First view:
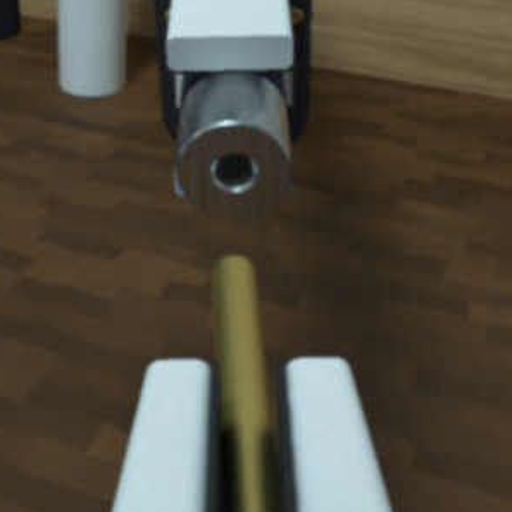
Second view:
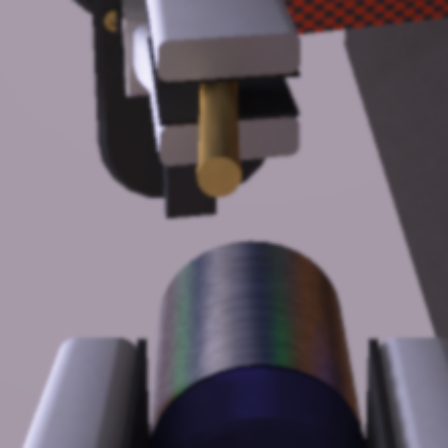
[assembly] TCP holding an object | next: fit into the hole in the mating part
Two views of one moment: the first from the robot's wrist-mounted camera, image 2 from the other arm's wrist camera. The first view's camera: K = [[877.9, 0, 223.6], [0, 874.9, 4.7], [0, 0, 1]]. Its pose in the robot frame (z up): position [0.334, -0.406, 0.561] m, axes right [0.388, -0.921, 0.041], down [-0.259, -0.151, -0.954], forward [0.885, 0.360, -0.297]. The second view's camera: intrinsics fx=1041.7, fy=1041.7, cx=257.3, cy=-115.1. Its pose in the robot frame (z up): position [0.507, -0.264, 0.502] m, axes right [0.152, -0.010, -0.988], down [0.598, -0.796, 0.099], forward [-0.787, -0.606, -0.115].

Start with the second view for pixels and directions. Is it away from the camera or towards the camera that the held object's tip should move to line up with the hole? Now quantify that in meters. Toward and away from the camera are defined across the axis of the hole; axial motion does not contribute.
away, 0.0001 m

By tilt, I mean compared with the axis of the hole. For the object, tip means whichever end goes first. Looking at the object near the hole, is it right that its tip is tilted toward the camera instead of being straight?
Yes

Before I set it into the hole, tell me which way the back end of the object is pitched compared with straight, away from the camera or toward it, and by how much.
Away from the camera by 3°
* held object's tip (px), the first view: (233, 273)
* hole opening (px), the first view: (234, 172)
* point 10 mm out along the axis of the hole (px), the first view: (234, 211)
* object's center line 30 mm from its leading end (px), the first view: (251, 482)
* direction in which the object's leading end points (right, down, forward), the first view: [-0.05, -0.39, 0.92]
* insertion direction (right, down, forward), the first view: [0.01, -0.39, 0.92]
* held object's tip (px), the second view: (219, 177)
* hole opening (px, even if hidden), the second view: (250, 318)
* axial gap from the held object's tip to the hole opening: 0.0271 m
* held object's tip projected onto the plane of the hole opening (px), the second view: (220, 319)
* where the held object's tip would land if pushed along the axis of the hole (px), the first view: (233, 156)
